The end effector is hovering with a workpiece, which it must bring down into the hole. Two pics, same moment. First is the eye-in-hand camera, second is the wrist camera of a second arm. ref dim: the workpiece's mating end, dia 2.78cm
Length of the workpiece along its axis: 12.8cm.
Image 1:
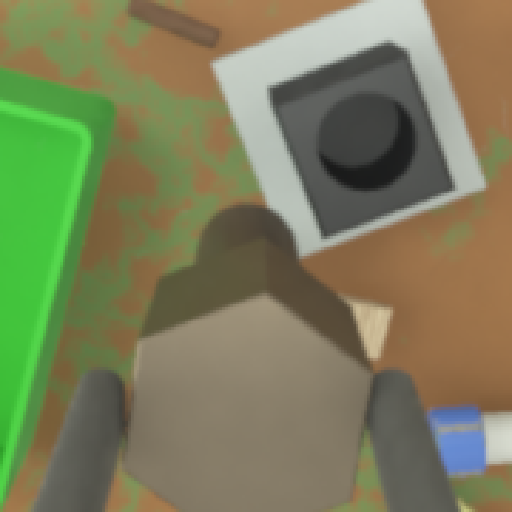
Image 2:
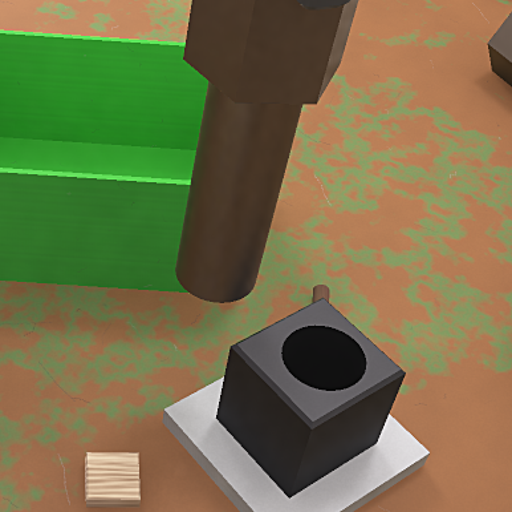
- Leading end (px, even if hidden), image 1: (247, 250)
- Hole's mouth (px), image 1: (366, 142)
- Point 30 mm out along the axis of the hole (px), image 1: (379, 161)
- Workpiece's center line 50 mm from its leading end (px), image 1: (247, 298)
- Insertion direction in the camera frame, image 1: [0.00, -0.24, 0.97]
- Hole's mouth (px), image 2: (323, 357)
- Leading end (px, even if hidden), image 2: (214, 277)
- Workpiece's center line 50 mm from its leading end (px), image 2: (240, 161)
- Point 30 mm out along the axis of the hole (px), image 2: (343, 295)
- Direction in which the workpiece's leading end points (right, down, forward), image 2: [-0.09, 0.66, 0.74]
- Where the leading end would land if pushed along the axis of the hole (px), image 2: (211, 296)
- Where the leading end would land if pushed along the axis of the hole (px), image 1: (247, 242)
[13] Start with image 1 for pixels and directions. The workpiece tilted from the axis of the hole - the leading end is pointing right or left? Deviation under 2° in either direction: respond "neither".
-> neither
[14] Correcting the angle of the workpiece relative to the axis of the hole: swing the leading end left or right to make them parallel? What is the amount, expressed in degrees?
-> 0°
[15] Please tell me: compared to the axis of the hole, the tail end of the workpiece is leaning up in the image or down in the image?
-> Up
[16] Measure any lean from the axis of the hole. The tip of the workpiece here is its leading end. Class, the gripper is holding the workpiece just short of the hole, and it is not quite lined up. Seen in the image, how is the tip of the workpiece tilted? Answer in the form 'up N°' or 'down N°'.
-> down 2°
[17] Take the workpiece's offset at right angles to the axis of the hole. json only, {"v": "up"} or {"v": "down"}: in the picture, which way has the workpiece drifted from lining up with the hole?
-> {"v": "down"}
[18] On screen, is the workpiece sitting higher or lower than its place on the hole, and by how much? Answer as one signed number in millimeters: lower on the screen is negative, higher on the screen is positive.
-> -29.1 mm
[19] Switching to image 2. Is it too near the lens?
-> No
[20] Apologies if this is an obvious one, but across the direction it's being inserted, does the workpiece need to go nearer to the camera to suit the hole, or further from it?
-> nearer
